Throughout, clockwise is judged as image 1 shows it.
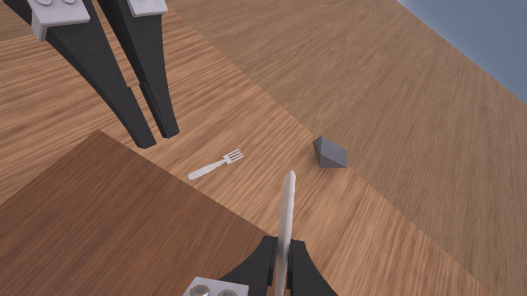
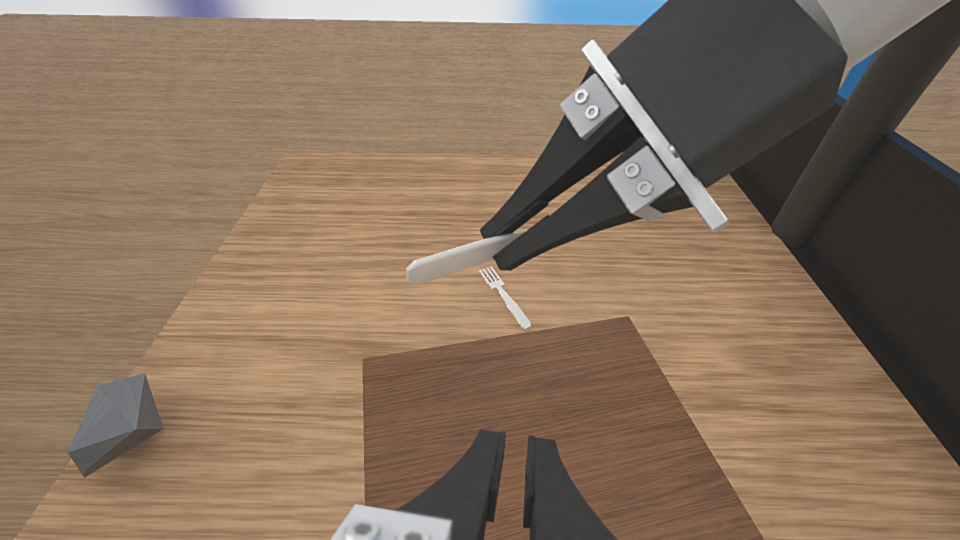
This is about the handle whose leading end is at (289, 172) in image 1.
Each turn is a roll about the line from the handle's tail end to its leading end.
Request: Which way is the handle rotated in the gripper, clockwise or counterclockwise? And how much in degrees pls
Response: clockwise, 24 deg
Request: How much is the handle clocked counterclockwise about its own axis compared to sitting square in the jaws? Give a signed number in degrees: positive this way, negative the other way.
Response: -24
